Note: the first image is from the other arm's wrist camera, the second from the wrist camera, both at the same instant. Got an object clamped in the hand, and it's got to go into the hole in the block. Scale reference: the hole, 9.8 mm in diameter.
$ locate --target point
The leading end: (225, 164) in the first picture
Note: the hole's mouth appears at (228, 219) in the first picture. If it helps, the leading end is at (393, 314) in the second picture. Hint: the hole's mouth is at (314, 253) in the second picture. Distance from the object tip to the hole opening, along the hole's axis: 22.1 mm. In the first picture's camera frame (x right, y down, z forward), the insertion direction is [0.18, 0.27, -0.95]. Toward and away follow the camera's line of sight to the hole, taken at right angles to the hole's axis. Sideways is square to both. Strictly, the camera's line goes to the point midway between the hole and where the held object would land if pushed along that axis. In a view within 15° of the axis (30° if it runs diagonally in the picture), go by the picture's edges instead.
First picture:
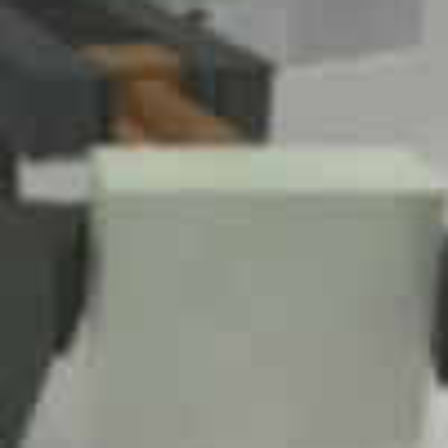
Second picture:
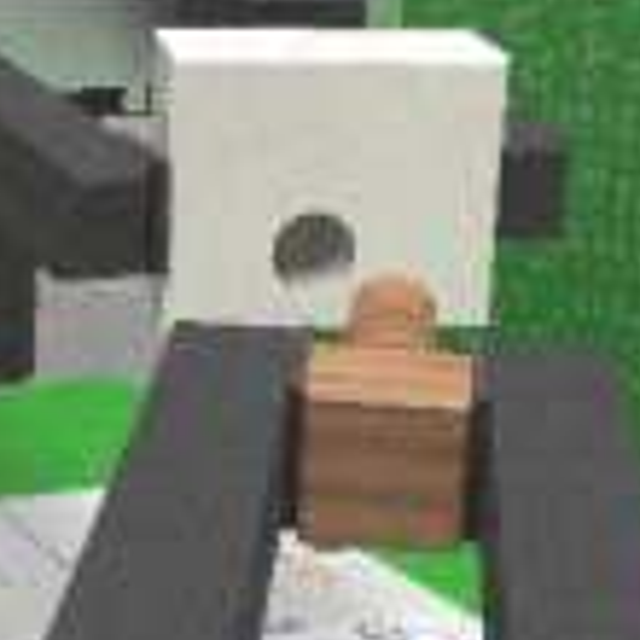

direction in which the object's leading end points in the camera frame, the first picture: [0.43, 0.26, -0.86]
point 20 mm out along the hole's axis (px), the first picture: (200, 167)

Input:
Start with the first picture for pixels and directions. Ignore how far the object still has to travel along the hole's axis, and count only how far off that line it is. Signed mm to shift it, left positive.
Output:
3.2 mm

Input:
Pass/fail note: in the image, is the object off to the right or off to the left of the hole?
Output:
Off to the right
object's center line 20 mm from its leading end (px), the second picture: (389, 384)
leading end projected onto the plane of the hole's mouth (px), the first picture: (259, 220)

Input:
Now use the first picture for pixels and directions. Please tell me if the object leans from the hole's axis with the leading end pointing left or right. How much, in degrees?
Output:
12.7° right

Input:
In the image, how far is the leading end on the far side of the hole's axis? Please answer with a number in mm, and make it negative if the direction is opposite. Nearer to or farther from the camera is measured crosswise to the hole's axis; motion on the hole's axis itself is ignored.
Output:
2.2

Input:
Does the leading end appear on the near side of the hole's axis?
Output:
no
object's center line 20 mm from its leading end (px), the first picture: (166, 123)
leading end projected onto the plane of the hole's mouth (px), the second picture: (346, 251)

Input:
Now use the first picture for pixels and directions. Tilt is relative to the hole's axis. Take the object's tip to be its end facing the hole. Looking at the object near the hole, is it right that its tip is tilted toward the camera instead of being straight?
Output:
No

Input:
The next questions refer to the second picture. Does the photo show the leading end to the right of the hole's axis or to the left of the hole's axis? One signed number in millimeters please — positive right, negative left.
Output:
3.8

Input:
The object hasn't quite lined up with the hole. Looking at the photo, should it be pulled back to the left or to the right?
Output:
It should be pulled back to the left.
